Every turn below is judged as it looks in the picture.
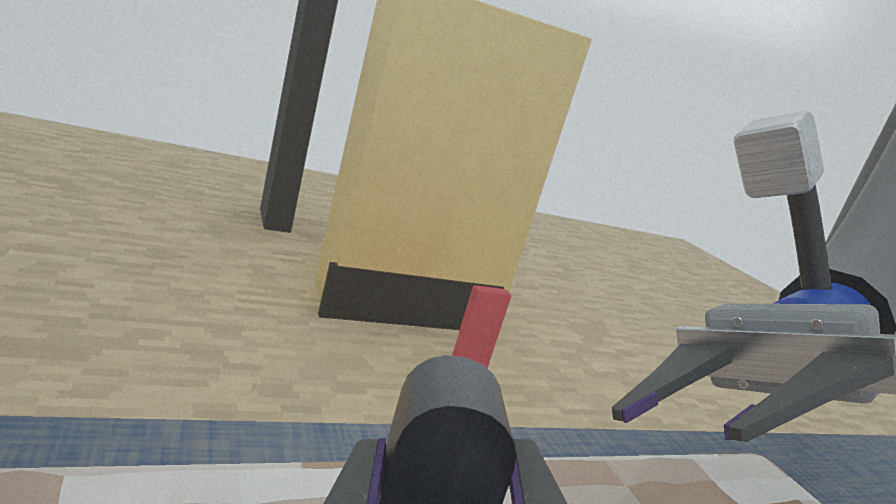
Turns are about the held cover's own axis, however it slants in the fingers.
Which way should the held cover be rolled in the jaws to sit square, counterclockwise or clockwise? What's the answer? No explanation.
Counterclockwise
